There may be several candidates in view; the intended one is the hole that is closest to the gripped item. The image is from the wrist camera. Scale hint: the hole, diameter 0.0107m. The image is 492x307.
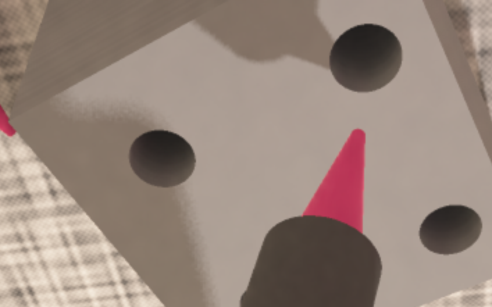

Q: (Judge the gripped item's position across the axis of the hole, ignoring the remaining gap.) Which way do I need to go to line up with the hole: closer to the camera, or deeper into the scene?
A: Closer to the camera.
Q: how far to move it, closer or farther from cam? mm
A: closer, 5.9 mm
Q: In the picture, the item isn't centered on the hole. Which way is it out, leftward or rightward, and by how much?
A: Leftward, 2.5 mm
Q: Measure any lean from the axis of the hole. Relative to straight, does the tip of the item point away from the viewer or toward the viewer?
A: toward
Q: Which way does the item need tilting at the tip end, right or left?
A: Left
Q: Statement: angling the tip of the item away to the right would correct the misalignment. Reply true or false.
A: false
